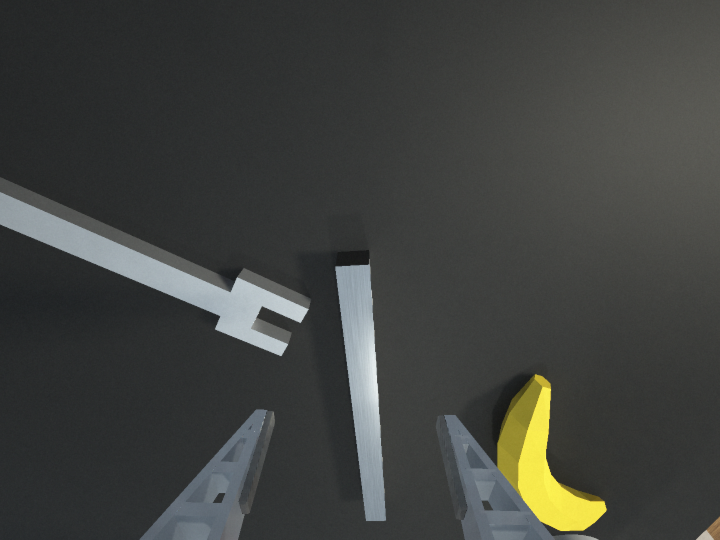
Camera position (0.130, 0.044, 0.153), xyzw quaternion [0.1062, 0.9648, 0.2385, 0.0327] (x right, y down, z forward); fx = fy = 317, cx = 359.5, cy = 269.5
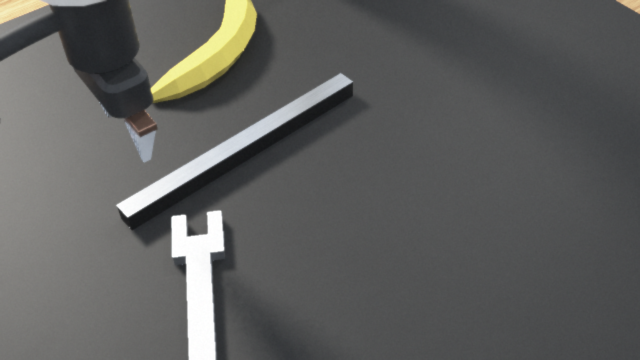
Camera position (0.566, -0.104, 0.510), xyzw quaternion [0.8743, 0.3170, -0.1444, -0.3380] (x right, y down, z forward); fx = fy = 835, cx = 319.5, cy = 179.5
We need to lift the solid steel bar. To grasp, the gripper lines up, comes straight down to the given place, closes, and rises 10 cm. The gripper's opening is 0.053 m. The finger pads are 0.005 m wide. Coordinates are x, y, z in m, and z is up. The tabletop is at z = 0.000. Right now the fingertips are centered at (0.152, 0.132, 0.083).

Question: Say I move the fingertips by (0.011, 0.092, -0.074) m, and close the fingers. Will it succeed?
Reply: Yes

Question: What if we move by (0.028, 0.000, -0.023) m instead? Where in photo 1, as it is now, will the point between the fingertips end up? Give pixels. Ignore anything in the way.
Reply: (289, 377)

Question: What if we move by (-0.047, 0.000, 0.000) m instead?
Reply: (501, 398)

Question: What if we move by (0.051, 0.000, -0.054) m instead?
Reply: (258, 336)

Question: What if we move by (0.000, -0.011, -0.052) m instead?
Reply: (353, 302)
